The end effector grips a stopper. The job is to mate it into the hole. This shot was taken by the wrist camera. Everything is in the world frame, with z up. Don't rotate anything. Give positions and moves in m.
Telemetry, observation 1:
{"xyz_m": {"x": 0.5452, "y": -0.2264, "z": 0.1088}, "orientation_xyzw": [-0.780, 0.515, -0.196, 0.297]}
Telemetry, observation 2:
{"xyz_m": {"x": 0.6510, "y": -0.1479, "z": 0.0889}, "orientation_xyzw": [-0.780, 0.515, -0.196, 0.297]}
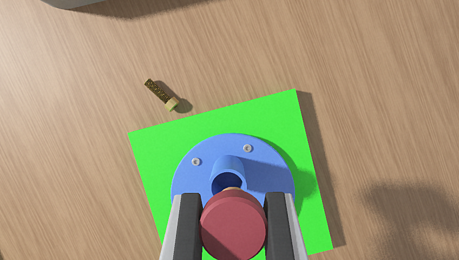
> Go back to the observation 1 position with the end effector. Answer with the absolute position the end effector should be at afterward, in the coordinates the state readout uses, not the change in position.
{"x": 0.5452, "y": -0.2264, "z": 0.1088}
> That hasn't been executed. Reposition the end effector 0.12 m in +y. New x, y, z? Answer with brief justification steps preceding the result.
Now at {"x": 0.6510, "y": -0.1479, "z": 0.0889}
Move by {"x": 0.0000, "y": 0.1200, "z": 0.0000}
x: 0.6510 + 0.0000 = 0.6510
y: -0.1479 + 0.1200 = -0.0279
z: 0.0889 + 0.0000 = 0.0889
Answer: {"x": 0.6510, "y": -0.0279, "z": 0.0889}
